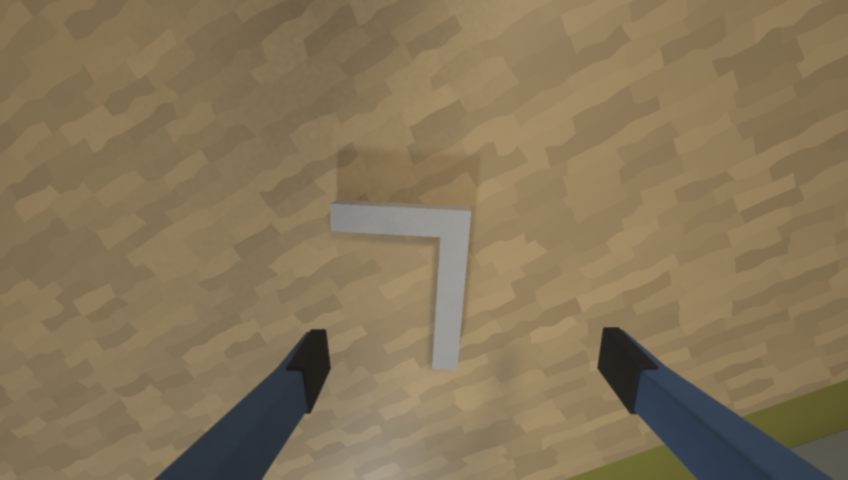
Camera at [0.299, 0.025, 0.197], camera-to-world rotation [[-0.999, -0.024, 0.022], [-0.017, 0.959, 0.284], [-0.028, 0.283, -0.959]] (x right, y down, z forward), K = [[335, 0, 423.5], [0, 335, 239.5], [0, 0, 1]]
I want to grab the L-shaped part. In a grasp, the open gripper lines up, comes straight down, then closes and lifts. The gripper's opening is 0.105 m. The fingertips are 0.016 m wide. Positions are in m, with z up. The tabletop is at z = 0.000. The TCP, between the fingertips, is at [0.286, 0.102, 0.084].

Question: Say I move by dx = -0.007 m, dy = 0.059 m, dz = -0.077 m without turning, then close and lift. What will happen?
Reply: It's held firmly, and lifts cleanly.

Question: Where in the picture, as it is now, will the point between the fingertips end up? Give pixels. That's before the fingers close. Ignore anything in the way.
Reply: [459, 357]

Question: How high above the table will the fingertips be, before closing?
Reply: 0.007 m

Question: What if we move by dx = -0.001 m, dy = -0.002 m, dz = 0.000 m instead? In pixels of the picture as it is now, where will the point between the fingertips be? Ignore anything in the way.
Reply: [466, 344]

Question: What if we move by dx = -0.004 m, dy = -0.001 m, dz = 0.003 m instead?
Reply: [472, 352]

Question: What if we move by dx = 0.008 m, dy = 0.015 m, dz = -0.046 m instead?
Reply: [438, 321]

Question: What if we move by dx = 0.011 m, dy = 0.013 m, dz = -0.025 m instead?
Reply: [433, 339]
